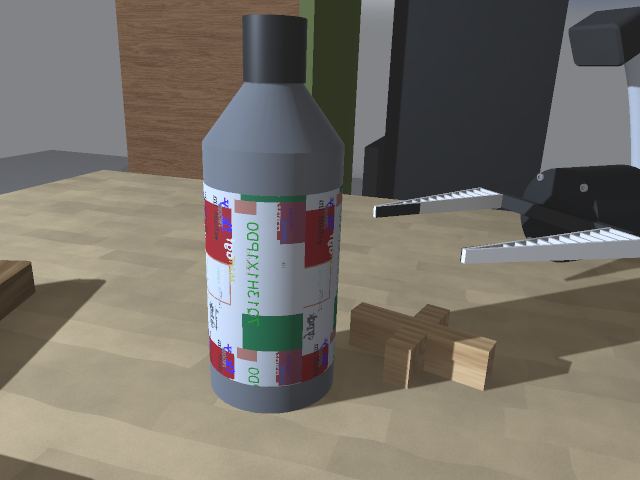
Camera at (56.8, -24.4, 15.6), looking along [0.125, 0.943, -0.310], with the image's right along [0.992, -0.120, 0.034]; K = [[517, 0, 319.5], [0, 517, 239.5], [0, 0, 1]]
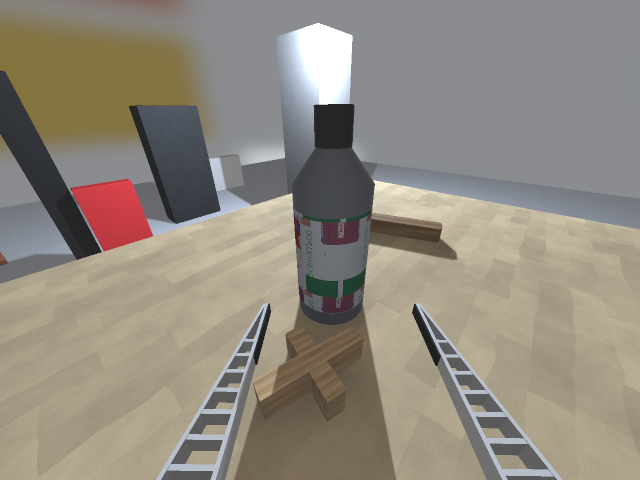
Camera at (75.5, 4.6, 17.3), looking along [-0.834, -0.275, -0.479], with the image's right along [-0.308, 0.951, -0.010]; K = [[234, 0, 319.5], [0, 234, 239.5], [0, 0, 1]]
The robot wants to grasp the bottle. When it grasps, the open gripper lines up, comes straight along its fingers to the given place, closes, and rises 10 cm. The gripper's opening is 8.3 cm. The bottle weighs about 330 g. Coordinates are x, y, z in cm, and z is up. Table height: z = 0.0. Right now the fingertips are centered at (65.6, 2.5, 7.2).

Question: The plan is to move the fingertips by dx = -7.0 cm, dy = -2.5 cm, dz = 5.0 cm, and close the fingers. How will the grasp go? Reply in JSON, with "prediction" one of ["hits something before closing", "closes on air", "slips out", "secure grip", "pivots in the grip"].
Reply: {"prediction": "secure grip"}

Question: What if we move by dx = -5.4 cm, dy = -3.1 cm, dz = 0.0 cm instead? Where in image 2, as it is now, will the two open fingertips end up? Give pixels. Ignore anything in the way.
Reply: (268, 252) and (370, 252)

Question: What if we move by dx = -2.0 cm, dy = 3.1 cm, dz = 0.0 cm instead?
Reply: (331, 296) and (466, 296)

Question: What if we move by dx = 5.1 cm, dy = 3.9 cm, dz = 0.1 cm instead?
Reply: (297, 429) and (534, 432)
